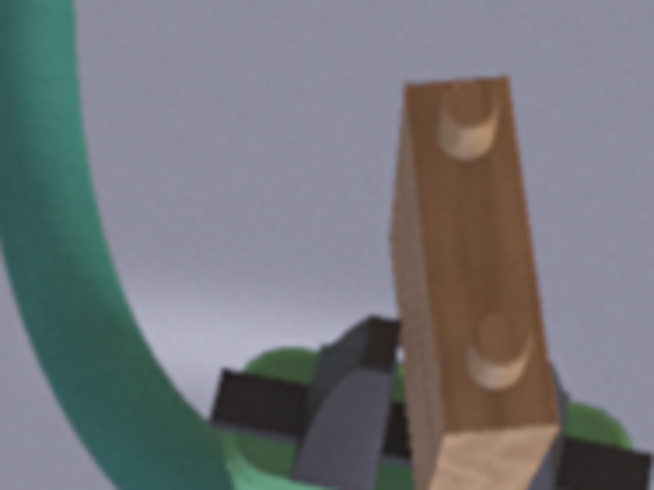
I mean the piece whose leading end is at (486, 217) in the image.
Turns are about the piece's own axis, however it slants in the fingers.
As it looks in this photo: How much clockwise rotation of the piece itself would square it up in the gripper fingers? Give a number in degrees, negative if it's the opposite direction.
17

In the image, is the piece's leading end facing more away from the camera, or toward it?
toward

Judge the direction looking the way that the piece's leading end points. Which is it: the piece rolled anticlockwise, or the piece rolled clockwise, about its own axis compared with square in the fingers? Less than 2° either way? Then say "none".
clockwise

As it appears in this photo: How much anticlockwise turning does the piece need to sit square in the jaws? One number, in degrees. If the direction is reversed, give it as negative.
-17

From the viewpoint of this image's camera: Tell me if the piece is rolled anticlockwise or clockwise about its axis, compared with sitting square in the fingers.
anticlockwise
